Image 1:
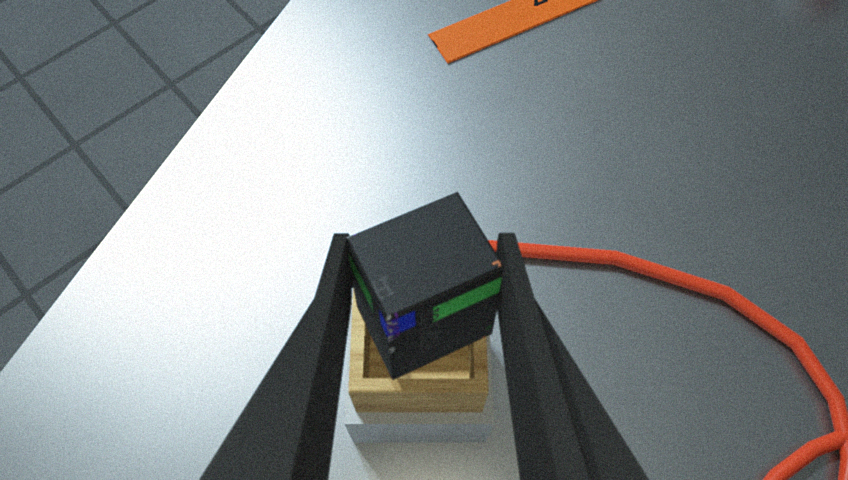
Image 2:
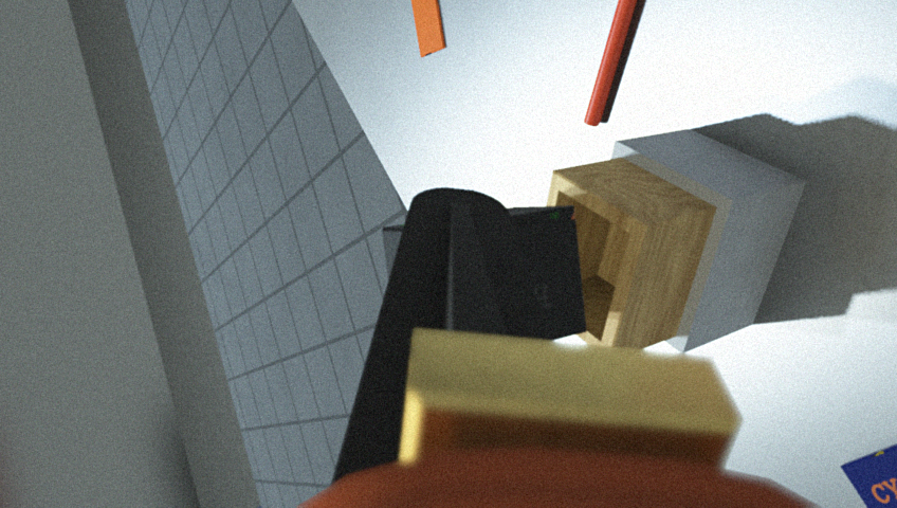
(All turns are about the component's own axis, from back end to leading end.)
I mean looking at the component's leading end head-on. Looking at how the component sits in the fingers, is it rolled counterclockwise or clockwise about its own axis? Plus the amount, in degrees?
clockwise, 26°
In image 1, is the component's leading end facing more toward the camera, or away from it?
away
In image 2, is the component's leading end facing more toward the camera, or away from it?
away
